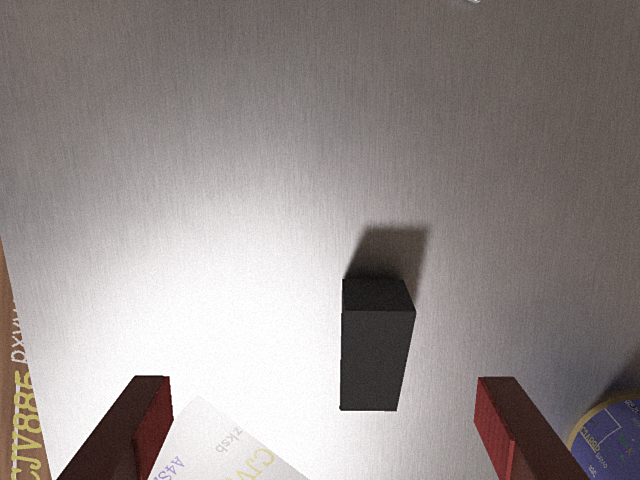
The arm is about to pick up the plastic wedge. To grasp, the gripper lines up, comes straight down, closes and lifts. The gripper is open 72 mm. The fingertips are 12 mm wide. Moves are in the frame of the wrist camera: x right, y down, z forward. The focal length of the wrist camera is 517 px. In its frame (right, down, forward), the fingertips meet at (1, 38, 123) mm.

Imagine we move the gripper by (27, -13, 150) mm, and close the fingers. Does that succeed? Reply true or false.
true

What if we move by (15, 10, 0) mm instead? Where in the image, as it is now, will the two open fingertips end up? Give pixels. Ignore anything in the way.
(236, 437) and (539, 439)

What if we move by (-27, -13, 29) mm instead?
(109, 325) and (354, 325)

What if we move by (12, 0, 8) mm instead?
(226, 388) and (511, 389)
